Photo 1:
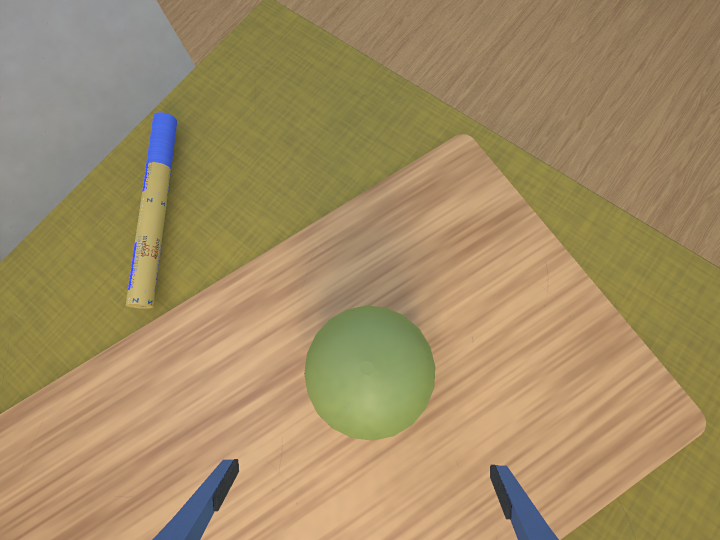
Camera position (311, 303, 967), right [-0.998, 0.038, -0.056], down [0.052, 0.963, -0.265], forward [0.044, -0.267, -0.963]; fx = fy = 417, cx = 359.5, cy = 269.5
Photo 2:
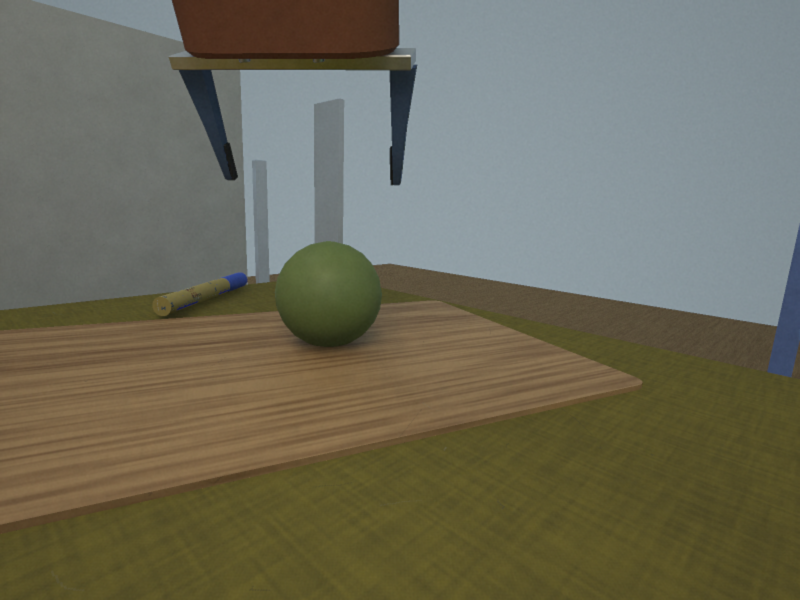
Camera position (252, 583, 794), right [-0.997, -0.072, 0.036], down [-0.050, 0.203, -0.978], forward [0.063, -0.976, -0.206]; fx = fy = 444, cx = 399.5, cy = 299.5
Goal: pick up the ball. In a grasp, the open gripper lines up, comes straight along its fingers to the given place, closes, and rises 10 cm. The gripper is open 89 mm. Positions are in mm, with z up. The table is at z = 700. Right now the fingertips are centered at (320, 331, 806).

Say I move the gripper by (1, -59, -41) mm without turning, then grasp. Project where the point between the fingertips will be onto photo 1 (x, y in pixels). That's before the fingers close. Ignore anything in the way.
(360, 318)

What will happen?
The fingers miss it, and close on air.

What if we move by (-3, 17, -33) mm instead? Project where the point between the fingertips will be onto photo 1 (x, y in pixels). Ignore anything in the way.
(375, 496)

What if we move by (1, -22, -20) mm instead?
(361, 400)
